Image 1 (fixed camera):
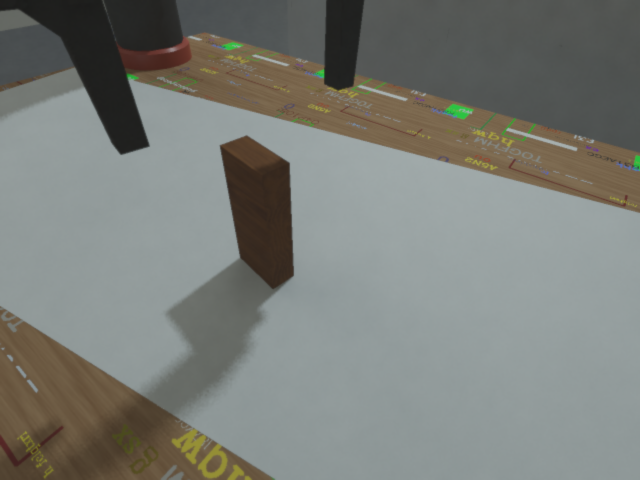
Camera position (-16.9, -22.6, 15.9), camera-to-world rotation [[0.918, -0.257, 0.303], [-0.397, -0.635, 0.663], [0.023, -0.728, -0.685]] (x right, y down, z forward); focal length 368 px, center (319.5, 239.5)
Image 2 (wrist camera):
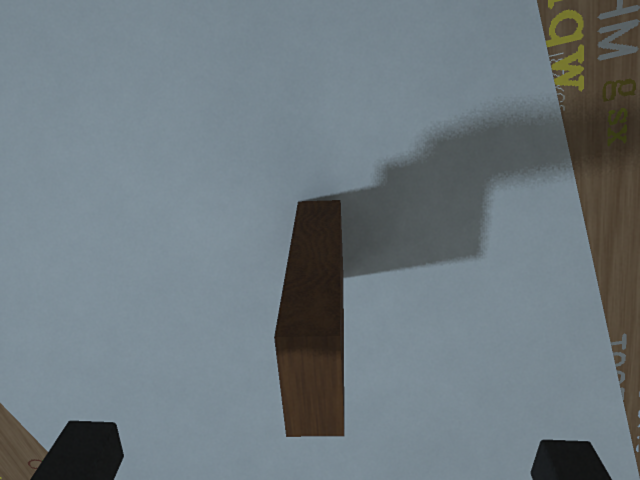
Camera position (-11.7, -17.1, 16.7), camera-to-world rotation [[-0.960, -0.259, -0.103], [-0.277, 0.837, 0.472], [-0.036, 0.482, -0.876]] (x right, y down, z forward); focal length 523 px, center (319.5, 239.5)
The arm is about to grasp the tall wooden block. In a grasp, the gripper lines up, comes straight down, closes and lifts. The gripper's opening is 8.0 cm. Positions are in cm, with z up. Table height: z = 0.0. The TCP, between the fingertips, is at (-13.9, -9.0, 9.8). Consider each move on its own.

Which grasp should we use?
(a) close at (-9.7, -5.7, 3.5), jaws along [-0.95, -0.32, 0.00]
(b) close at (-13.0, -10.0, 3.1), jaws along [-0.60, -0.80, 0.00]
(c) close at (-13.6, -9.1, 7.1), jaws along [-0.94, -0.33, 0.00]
(c)
